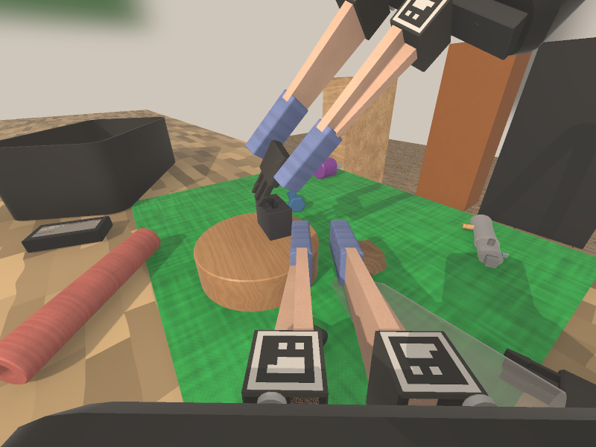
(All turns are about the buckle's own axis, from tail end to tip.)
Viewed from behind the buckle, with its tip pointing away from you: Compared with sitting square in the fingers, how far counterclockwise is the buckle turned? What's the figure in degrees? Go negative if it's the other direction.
-17
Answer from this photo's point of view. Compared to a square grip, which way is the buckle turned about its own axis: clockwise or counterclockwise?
Clockwise
